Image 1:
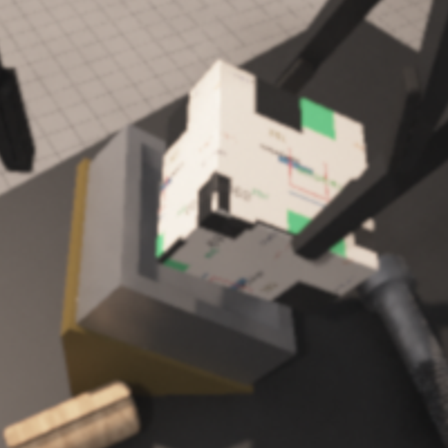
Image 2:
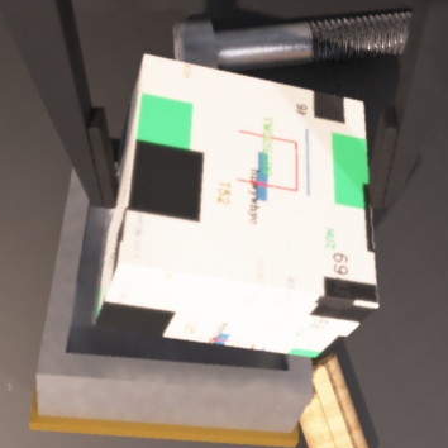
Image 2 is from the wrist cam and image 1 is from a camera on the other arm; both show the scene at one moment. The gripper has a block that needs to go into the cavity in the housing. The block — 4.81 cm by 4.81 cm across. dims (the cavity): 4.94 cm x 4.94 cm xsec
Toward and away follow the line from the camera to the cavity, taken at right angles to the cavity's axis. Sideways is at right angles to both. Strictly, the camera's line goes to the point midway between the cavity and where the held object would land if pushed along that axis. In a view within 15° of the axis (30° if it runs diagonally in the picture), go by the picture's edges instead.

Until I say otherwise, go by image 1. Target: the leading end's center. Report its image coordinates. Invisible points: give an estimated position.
(237, 214)

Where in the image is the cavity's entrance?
(209, 234)

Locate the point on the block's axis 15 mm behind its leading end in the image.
(267, 187)

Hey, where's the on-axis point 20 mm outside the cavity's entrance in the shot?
(251, 198)

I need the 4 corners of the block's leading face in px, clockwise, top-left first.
(167, 119), (303, 175), (311, 315), (156, 263)

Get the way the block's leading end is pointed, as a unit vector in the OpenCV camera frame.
[-0.52, 0.53, 0.67]

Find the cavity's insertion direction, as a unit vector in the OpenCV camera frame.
[-0.60, 0.58, 0.55]

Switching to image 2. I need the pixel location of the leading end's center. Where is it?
(217, 240)

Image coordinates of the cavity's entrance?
(184, 267)

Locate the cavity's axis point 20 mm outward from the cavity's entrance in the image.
(195, 218)

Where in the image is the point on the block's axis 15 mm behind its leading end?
(236, 207)

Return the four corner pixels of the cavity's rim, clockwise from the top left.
(92, 175), (282, 197), (289, 371), (65, 352)

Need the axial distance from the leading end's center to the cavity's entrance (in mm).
16.9 mm

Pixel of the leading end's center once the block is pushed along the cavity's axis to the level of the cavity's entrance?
(206, 280)

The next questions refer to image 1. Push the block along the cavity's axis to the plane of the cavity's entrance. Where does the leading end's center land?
(201, 245)

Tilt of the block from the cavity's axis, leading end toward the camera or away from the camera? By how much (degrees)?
away, 8.9°

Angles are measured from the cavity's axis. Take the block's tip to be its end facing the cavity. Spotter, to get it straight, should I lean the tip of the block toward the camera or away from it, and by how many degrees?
Toward the camera, 8.9°

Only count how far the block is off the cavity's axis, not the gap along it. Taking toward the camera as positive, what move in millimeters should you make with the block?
-6.2 mm

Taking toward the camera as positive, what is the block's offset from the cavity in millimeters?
6.2 mm
